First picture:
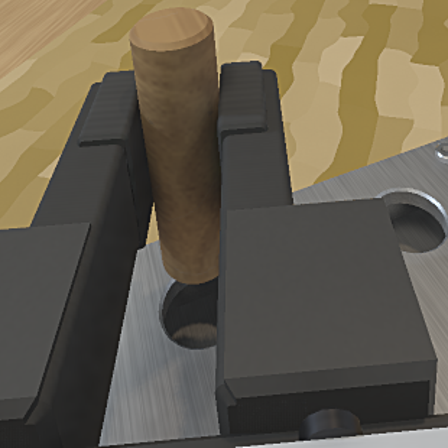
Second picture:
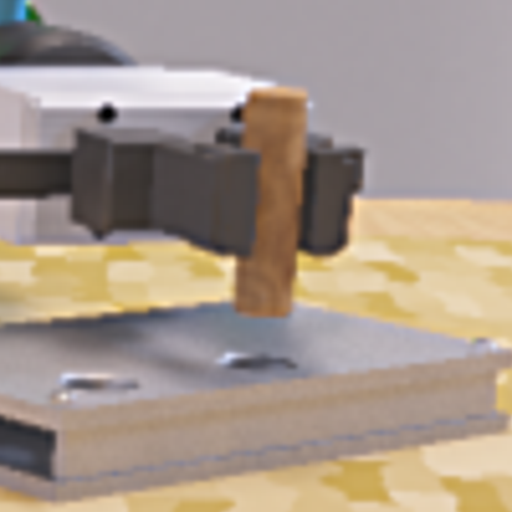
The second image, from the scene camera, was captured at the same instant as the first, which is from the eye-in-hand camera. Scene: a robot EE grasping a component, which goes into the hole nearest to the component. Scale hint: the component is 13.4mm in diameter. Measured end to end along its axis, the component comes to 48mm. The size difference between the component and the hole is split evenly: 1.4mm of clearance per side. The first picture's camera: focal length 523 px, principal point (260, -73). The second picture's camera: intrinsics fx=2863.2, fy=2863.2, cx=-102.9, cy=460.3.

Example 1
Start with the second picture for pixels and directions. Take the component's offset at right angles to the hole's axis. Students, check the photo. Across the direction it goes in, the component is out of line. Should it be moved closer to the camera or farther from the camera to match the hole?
Farther
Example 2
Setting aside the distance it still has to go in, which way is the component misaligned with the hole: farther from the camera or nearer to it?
Nearer
